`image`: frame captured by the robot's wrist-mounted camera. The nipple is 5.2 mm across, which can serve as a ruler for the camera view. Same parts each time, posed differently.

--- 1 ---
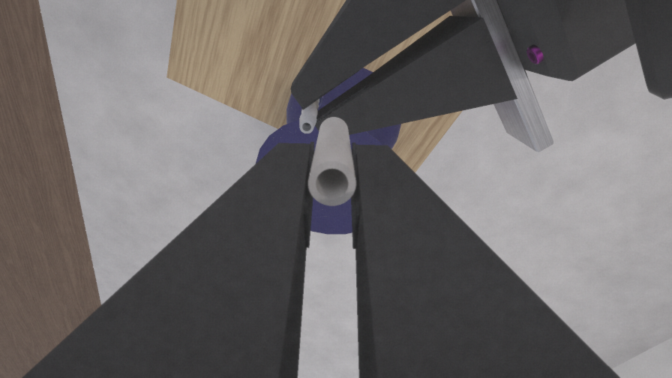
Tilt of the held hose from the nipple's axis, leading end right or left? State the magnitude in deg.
Right, 1°
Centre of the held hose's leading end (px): (333, 131)
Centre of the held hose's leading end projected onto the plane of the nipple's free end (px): (333, 128)

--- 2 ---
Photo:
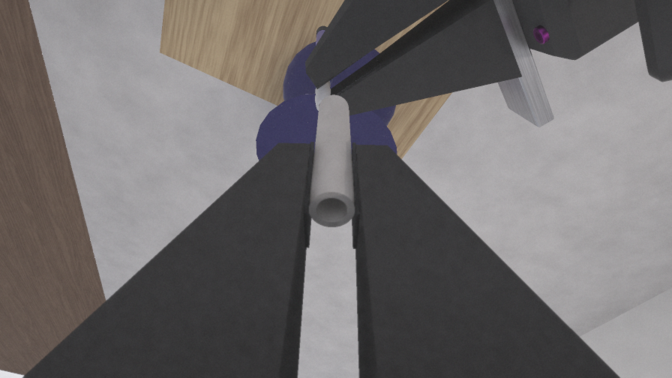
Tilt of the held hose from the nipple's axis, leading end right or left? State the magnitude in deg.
Right, 2°
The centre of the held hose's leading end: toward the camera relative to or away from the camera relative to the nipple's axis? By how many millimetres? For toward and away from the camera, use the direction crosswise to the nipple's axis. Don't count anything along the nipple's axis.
Toward, 3.0 mm
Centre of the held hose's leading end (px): (333, 108)
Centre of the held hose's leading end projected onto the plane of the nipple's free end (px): (333, 96)

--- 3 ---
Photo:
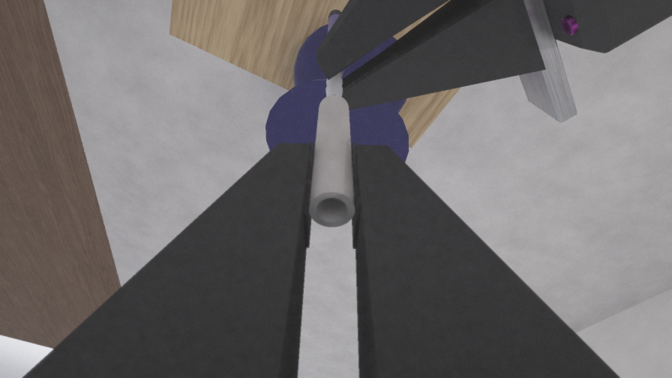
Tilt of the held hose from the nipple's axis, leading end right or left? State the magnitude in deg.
0°
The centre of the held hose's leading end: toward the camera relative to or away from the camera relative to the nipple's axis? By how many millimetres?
0.0 mm
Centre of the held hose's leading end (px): (333, 108)
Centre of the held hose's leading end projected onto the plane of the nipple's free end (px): (334, 98)

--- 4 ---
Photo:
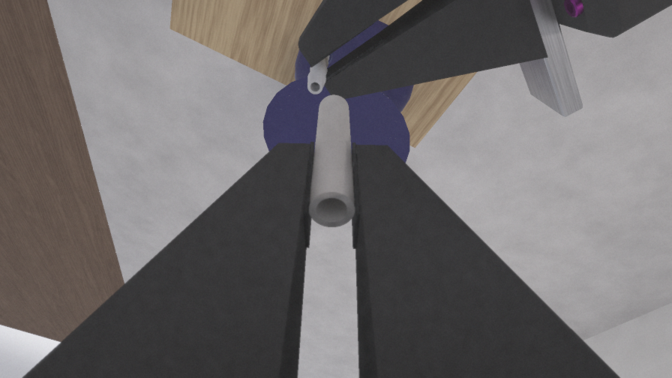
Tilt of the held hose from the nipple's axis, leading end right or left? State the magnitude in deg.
Left, 1°
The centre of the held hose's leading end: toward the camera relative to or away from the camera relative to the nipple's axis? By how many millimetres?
Away, 4.9 mm
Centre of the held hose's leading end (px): (333, 108)
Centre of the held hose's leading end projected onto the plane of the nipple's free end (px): (334, 107)

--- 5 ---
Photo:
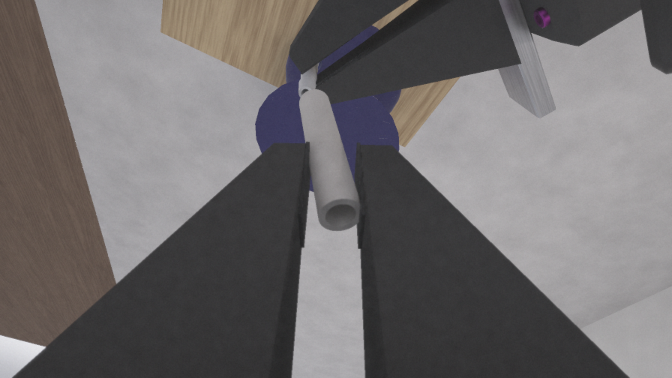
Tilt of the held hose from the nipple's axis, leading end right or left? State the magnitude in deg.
Left, 10°
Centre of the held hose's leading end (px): (314, 103)
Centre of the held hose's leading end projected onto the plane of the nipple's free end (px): (315, 93)

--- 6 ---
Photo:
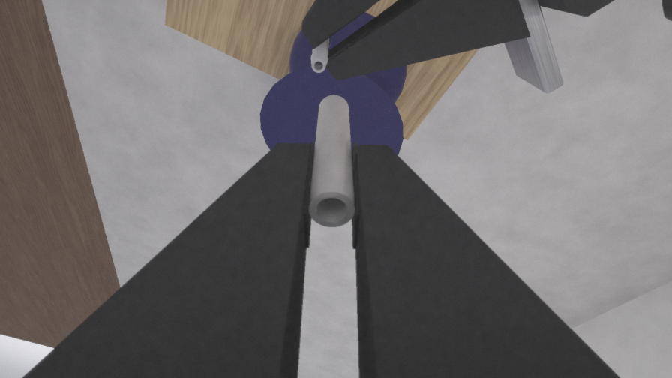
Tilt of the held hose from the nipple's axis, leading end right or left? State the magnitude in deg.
0°
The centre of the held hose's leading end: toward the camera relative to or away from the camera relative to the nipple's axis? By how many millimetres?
Away, 7.3 mm
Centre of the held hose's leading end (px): (333, 108)
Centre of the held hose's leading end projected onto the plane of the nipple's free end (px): (334, 91)
